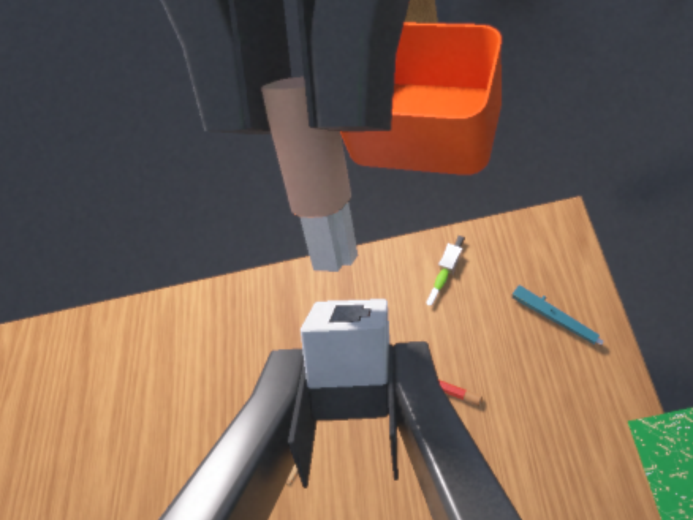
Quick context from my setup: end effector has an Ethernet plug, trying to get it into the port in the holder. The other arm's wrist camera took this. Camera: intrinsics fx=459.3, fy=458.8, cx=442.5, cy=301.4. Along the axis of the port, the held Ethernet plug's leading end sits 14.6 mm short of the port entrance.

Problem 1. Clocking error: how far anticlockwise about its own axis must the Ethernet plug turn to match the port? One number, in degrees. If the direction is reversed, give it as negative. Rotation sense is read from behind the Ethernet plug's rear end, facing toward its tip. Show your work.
Across its tip, its midline runs from (318, 259) to (351, 261)
Matched to the port, that would run from (317, 261) to (351, 258)
So it's rolled about 15° clockwise
Final answer: 15

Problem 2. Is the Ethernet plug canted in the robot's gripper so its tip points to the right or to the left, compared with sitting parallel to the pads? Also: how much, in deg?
left, 1°

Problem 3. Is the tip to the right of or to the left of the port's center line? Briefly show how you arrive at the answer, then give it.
Tip at (334, 260), port at (347, 313)
Gap along the axis ≈ 14.6 mm
Pushed straight in, it lands at (339, 313)
Its miss has a component of 7.4 px to the left
Scale that way ≈ 3.85 px/mm
Offset = 7.4 / 3.85 = 1.9 mm
Final answer: left

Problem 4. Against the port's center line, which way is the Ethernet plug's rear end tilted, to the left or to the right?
left

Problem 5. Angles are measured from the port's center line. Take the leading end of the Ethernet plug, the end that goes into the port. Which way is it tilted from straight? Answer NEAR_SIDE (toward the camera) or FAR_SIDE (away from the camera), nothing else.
FAR_SIDE

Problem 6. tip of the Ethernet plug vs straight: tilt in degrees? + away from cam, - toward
+14°

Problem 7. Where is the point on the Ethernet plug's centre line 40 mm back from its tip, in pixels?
(298, 90)

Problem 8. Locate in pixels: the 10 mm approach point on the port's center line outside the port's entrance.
(343, 277)

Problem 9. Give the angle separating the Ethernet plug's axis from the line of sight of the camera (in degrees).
63°

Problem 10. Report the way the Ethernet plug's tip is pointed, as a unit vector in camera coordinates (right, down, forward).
[0.06, 0.83, 0.56]
